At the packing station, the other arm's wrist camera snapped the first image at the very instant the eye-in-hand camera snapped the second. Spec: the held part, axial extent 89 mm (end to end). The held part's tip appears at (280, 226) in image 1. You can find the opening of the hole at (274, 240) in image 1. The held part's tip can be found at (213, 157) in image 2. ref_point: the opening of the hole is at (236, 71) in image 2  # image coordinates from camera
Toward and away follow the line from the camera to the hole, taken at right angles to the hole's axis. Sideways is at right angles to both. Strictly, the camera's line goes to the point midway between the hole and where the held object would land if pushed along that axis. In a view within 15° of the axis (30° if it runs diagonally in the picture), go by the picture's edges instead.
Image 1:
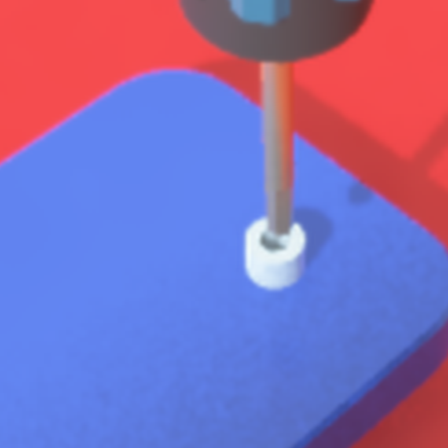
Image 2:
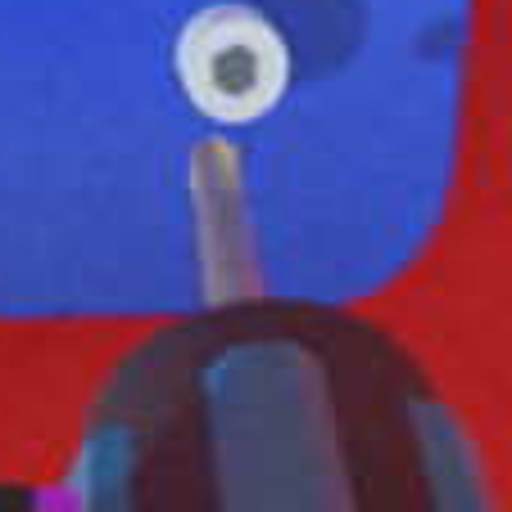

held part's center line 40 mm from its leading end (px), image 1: (276, 5)
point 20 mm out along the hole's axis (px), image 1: (270, 132)
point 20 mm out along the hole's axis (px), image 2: (279, 152)
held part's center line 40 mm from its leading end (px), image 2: (257, 435)
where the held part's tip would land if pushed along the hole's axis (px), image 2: (198, 123)
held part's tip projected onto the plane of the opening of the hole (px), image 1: (281, 268)
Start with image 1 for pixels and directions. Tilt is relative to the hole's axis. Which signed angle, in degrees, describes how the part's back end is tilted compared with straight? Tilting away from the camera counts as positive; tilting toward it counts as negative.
-6°
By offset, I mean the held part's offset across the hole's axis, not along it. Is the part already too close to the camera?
Yes
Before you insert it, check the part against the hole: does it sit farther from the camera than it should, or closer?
Closer
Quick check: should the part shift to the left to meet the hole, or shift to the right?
It should shift to the left.
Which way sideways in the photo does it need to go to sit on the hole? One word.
left
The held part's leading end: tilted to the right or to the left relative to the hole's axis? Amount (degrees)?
0°
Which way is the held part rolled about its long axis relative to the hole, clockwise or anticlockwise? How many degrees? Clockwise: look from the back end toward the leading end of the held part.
clockwise, 1°
